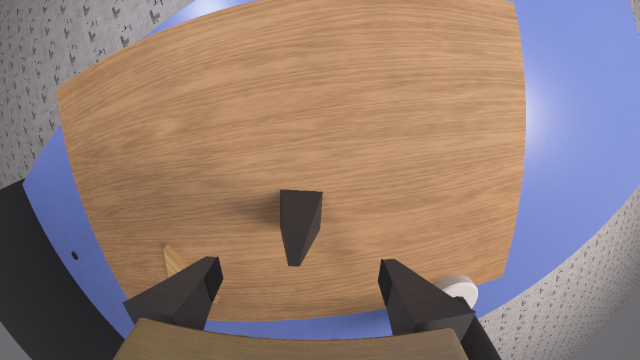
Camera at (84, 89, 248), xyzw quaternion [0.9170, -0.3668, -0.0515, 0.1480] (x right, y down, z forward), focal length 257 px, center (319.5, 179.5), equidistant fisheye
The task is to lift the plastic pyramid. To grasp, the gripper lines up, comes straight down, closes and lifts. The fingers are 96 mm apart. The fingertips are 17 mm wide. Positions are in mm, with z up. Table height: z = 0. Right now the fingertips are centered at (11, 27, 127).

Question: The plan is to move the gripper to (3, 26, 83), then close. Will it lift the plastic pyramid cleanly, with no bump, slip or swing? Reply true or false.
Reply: true

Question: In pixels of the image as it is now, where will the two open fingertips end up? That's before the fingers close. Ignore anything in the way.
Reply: (234, 239) and (359, 241)

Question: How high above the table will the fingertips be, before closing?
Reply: 83 mm
